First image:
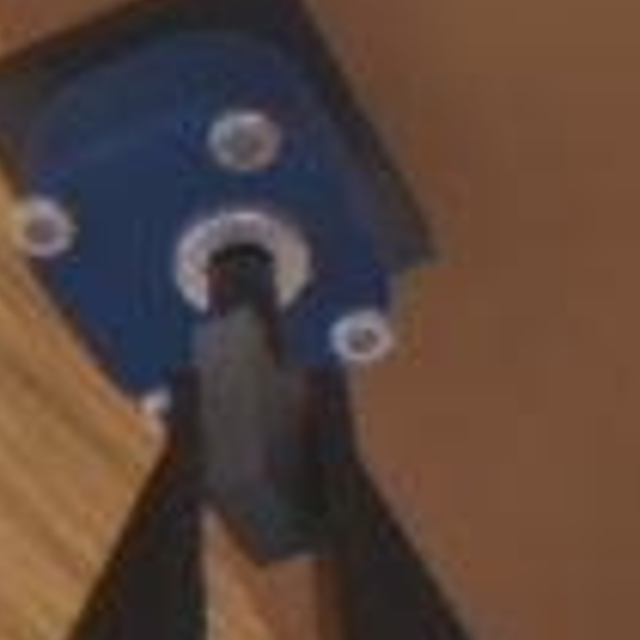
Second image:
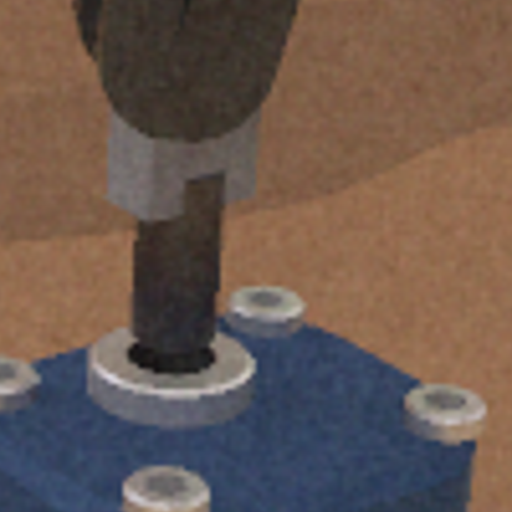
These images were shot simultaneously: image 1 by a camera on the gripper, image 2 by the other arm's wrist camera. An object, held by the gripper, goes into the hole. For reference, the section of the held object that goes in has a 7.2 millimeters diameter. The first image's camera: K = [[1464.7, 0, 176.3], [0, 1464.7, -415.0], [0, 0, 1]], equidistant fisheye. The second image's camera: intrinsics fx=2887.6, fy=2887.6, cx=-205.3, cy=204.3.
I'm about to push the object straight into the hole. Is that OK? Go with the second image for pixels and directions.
Yes. It's lined up and straight, so push it straight in.
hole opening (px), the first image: (241, 270)
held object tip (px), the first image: (242, 281)
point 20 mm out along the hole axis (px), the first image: (249, 392)
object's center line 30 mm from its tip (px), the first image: (256, 478)
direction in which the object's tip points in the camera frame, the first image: [0.00, -0.15, 0.99]
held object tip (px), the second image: (172, 335)
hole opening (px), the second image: (171, 355)
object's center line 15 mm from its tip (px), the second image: (182, 169)
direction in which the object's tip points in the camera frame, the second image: [0.00, 0.92, 0.39]
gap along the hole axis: 1.9 mm
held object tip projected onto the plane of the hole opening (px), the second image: (171, 355)
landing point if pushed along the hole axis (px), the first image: (241, 270)
